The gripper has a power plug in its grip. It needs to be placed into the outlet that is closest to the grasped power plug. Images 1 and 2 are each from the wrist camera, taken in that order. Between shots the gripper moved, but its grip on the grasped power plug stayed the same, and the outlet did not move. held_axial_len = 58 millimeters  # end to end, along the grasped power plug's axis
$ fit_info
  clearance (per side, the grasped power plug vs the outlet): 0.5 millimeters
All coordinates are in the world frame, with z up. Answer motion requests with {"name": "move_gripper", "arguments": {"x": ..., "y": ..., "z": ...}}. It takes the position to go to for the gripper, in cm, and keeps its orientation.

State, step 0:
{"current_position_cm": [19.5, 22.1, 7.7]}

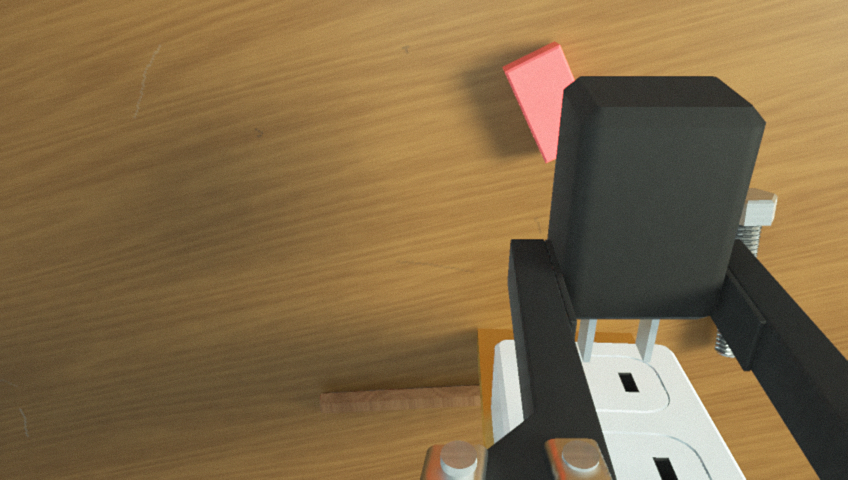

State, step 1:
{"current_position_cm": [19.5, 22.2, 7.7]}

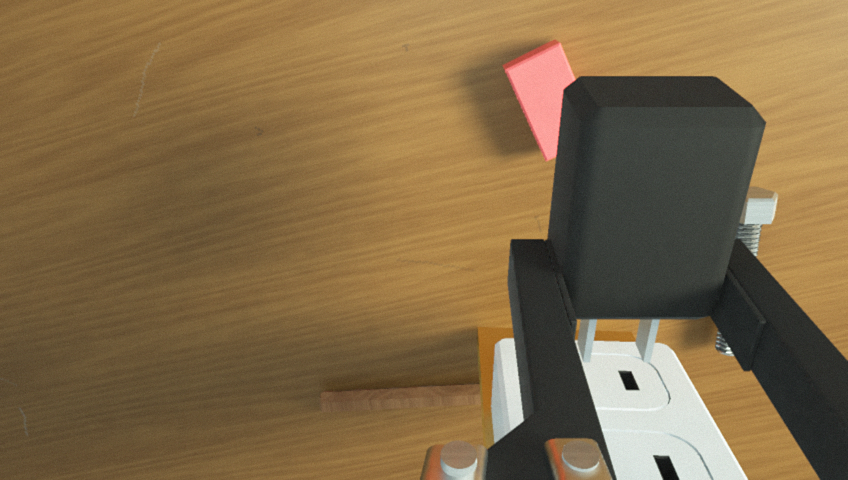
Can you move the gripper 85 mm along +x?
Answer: {"name": "move_gripper", "arguments": {"x": 28.0, "y": 22.2, "z": 7.7}}
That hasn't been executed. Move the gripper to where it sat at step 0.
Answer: {"name": "move_gripper", "arguments": {"x": 19.5, "y": 22.1, "z": 7.7}}
